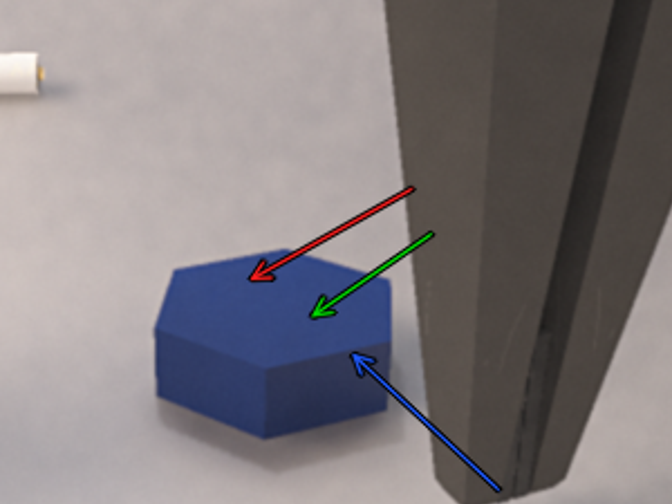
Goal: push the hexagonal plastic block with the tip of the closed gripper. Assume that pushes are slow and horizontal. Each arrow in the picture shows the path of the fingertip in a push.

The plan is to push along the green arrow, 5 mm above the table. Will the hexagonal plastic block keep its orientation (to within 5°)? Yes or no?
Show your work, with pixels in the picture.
The push goes from (431, 234) to (313, 315).
In the picture, it goes mostly left.
The center of mass is at (275, 336). Projected to the push's height, it's at (275, 341).
The push's line passes through the center of mass.
Pushing left, through the center of mass, slides it with almost no turn.
Answer: Yes
